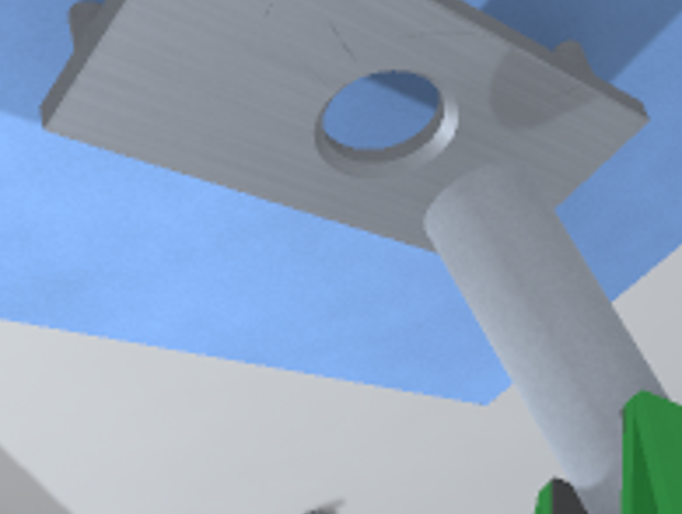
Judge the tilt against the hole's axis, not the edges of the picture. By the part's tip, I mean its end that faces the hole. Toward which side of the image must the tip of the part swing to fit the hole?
Right
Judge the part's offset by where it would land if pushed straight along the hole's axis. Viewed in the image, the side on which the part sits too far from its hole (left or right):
Right
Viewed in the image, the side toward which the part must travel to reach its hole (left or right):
Left
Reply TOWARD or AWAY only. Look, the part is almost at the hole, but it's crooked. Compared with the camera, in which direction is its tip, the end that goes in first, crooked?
TOWARD
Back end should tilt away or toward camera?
toward
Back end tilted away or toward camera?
away
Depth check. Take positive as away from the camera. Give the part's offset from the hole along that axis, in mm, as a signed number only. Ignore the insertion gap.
+6
